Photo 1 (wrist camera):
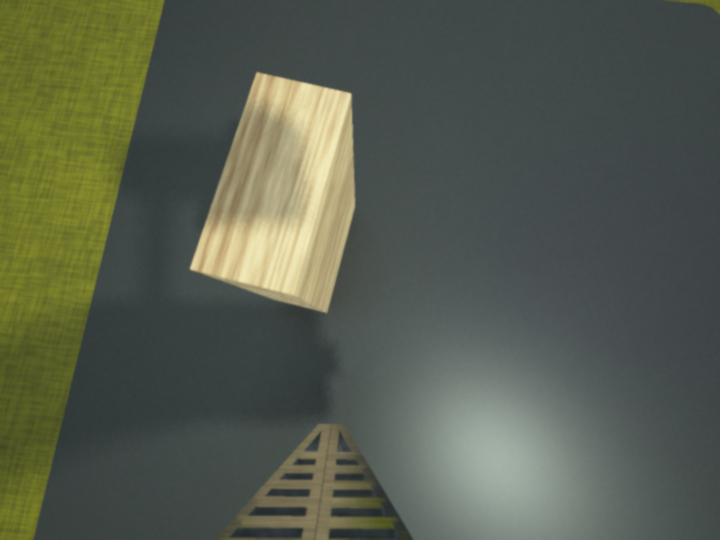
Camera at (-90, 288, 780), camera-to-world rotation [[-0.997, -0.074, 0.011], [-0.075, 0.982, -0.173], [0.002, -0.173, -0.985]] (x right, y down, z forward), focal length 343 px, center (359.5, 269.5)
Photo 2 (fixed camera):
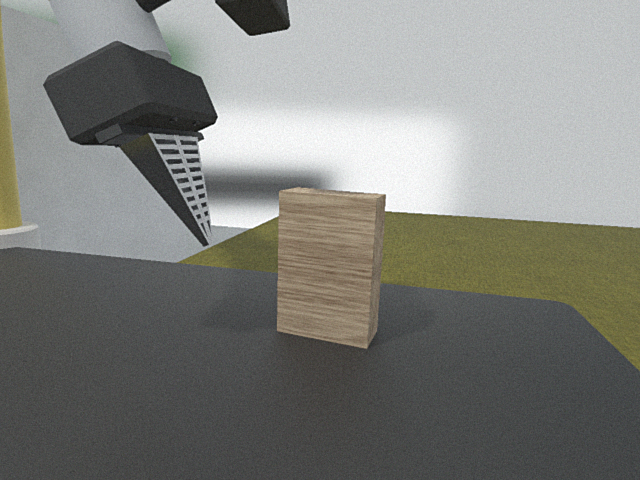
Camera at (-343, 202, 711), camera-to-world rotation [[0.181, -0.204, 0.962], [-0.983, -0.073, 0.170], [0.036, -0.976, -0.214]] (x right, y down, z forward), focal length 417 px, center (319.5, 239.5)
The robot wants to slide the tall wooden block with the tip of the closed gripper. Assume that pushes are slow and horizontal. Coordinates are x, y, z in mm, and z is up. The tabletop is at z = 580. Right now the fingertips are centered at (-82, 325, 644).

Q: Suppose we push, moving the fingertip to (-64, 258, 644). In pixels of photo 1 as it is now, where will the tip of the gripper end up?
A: (301, 250)

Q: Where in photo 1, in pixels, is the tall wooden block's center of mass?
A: (301, 226)

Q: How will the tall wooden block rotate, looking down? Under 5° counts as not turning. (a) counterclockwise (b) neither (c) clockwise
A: b
